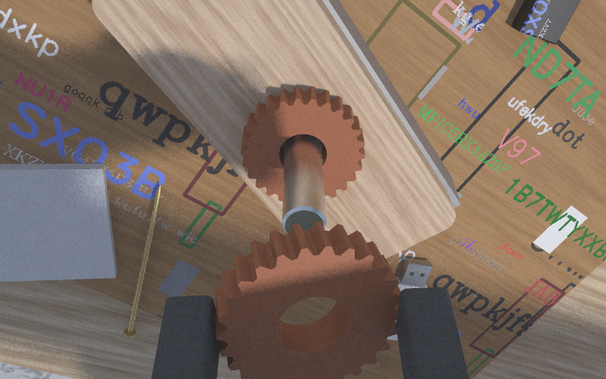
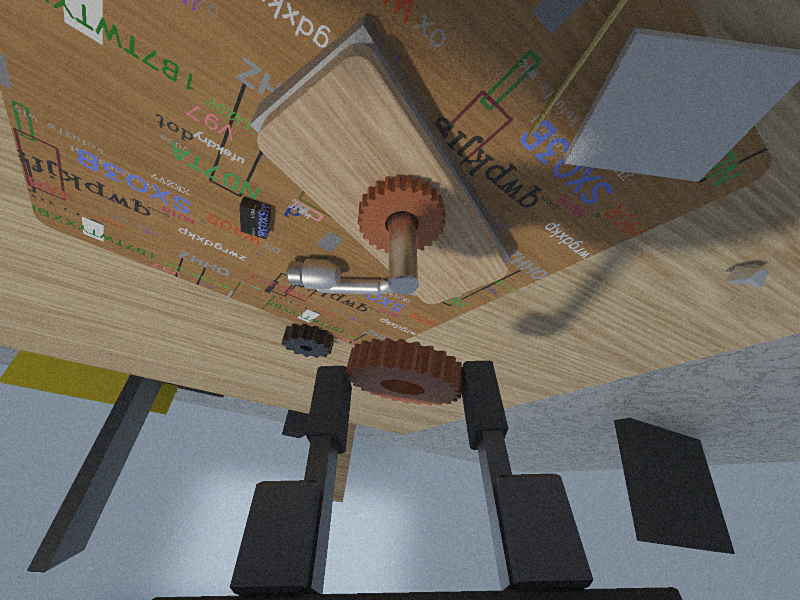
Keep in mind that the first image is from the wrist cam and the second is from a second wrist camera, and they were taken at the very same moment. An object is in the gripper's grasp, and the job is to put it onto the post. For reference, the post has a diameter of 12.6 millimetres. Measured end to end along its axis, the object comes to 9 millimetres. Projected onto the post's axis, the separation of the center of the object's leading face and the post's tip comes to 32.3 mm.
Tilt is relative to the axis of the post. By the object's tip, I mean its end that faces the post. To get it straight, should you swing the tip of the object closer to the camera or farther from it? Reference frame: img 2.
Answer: farther
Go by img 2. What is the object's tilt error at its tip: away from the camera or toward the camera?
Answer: The tip is off by 6° toward the camera.
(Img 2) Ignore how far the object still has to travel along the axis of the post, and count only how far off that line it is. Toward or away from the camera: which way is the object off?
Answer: Away from the camera
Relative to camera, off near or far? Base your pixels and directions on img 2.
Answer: Far
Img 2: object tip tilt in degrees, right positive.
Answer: 11
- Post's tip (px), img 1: [304, 225]
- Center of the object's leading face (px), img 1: [304, 298]
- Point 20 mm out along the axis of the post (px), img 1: [305, 275]
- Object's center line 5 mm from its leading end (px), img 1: [308, 312]
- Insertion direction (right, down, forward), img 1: [0.00, -0.58, 0.81]
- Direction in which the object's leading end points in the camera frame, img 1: [-0.20, -0.48, 0.85]
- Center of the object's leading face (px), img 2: [406, 363]
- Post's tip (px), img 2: [403, 286]
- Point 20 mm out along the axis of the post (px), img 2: [405, 328]
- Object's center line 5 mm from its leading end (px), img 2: [404, 375]
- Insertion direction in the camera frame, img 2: [-0.02, -0.81, 0.59]
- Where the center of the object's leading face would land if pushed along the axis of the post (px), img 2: [404, 293]
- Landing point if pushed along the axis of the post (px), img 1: [303, 212]
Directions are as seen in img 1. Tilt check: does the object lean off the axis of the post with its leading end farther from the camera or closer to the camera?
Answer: Farther
